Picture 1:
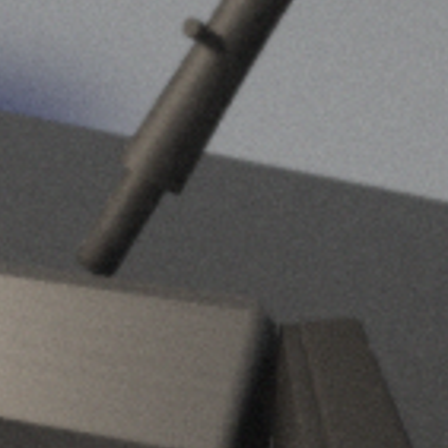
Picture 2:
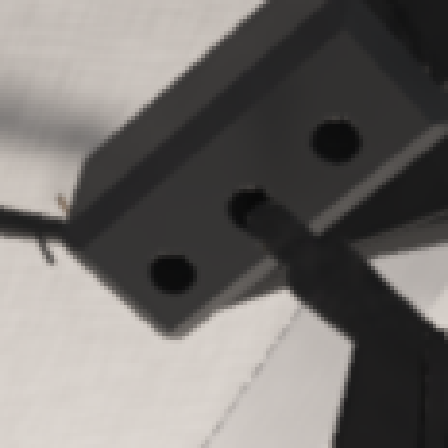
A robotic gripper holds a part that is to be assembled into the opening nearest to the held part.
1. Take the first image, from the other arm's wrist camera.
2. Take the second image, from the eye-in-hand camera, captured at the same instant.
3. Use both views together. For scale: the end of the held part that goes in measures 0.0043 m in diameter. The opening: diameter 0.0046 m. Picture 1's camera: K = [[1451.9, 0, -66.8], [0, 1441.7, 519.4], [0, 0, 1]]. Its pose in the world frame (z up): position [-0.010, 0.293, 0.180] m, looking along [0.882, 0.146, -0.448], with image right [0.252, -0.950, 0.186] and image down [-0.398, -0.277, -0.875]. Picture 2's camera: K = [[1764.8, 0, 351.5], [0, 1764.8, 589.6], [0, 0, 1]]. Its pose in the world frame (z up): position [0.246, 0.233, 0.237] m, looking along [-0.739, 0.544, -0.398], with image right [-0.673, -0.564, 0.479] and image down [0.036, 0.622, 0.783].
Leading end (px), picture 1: (91, 269)
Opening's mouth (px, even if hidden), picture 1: (77, 291)
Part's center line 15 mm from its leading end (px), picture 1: (175, 133)
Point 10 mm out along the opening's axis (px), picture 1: (103, 199)
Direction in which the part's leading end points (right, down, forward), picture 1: [-0.49, 0.80, 0.34]
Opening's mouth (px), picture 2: (251, 209)
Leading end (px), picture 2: (263, 219)
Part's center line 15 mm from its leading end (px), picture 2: (347, 292)
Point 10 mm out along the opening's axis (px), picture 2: (243, 264)
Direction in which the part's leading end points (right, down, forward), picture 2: [-0.52, -0.56, 0.64]
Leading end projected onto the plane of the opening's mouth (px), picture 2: (265, 207)
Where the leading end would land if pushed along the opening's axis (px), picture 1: (85, 289)
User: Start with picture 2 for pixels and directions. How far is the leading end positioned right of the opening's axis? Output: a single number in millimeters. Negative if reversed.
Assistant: 1.2
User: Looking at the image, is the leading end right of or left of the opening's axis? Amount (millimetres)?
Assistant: 1.2 mm right
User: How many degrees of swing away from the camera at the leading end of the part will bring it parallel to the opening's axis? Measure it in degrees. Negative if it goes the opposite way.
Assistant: -6
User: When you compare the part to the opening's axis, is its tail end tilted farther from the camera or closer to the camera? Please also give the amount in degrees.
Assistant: 6° closer
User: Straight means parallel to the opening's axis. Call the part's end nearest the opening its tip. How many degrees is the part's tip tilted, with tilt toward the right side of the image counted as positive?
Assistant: -33°
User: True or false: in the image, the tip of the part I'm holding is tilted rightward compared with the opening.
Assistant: False
